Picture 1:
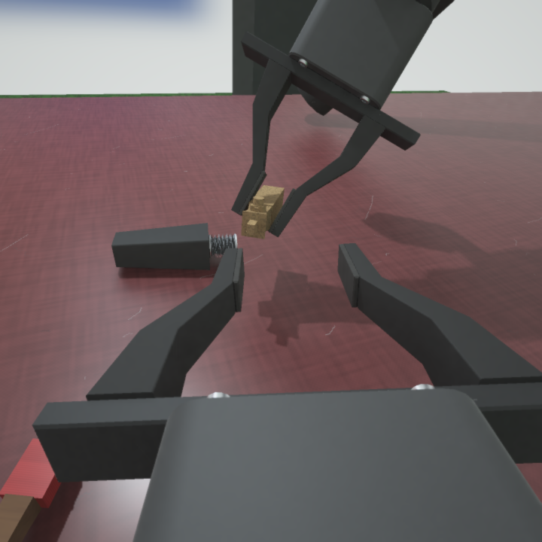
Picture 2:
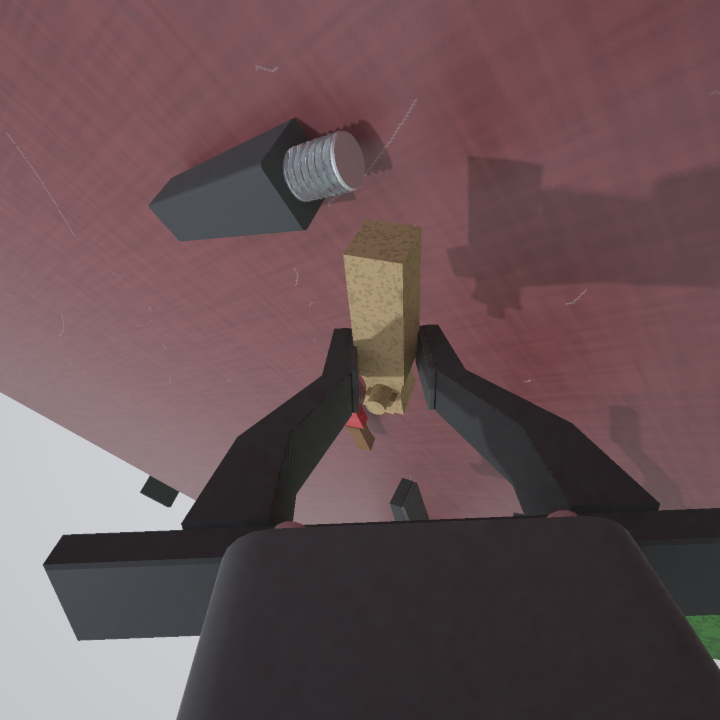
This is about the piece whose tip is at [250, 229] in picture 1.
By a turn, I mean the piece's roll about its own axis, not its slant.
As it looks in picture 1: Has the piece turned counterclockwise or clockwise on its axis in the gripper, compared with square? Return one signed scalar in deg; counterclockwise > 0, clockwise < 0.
22

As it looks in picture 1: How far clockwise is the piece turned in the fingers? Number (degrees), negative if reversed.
-22

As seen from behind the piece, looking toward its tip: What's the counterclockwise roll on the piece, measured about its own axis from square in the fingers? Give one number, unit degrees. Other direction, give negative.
-22

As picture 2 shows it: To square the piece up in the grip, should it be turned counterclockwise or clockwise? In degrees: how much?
22° counterclockwise
